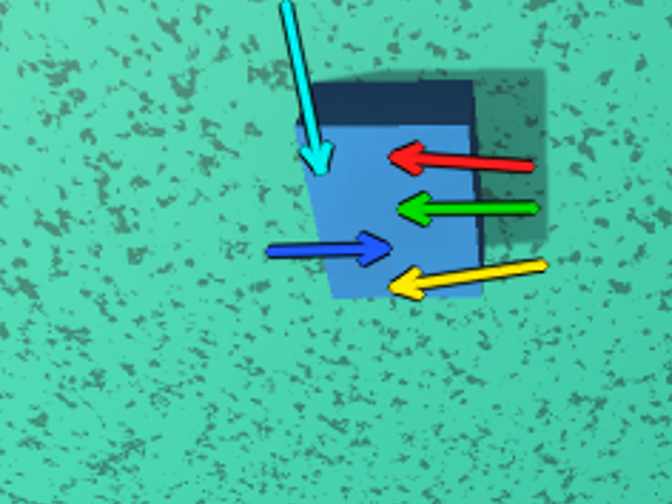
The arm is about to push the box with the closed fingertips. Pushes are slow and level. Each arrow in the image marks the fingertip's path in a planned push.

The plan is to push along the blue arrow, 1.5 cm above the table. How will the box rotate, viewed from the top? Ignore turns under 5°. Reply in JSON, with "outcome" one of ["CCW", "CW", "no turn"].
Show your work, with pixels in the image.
The push goes from (270, 251) to (385, 248).
In the image, it goes mostly right.
The center of mass is at (400, 193).
The push's line passes below the center of mass.
Pushing right, below the center of mass, turns it counterclockwise.
Answer: {"outcome": "CCW"}
